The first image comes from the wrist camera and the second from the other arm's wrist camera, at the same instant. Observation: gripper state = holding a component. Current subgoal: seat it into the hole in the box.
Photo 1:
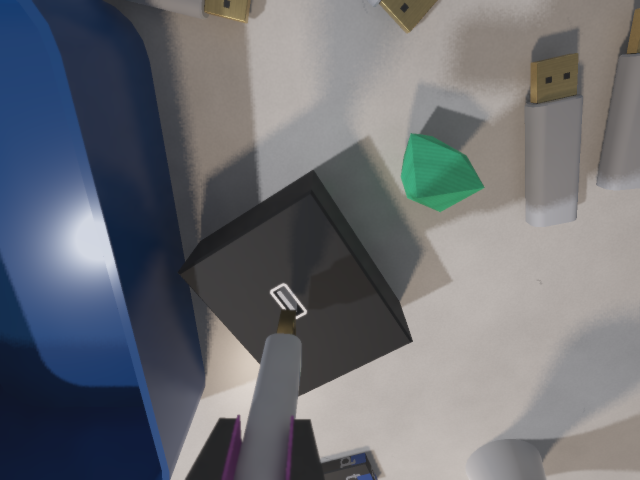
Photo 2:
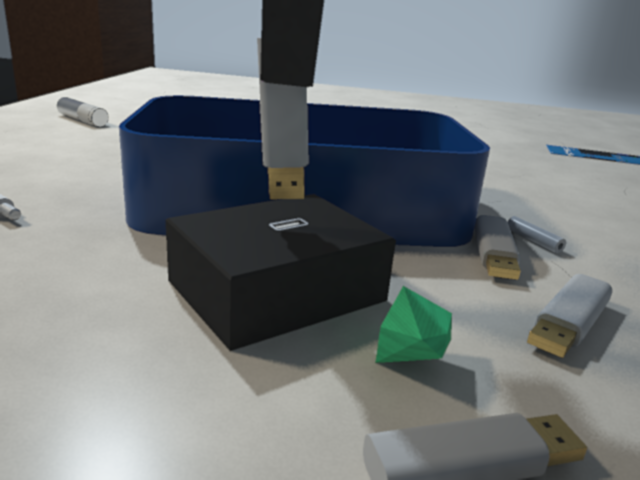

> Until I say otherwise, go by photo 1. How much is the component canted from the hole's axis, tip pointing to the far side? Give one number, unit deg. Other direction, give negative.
-5
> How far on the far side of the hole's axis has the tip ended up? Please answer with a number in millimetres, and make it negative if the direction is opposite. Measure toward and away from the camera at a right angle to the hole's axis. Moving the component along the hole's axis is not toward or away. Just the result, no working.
1
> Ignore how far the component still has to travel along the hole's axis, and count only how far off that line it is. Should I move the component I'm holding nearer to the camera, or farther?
I should move it nearer.
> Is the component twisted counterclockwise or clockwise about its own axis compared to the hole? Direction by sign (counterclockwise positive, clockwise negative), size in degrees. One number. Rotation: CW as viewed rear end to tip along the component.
-34
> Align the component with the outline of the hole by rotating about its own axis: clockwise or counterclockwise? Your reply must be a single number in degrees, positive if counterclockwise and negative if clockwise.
34
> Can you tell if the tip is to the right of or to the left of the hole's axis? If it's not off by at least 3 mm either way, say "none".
none
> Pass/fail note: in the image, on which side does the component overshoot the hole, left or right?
Right
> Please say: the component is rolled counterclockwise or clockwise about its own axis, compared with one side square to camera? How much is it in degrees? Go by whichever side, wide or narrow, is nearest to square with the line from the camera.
8° counterclockwise
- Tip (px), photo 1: [288, 324]
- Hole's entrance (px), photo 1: [288, 302]
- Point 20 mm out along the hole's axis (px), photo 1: [282, 341]
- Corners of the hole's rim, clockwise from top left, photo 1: [272, 291], [284, 285], [304, 311], [293, 318]
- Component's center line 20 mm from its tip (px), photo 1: [280, 375]
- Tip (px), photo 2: [287, 197]
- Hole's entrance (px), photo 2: [288, 224]
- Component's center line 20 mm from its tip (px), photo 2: [285, 141]
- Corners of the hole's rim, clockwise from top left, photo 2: [271, 224], [299, 219], [306, 223], [277, 229]
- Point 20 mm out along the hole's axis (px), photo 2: [291, 171]
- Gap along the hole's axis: 11 mm
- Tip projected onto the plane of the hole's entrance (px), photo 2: [285, 225]
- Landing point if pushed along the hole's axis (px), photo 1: [291, 304]
